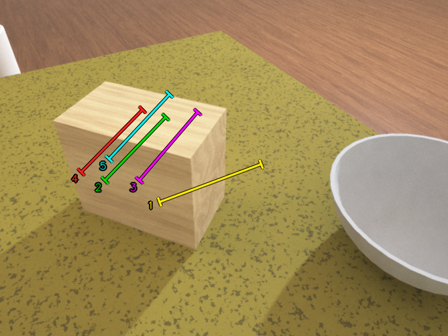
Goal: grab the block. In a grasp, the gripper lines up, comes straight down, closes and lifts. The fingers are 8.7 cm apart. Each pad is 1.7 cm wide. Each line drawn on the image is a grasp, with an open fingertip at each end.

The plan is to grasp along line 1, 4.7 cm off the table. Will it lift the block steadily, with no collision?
No.
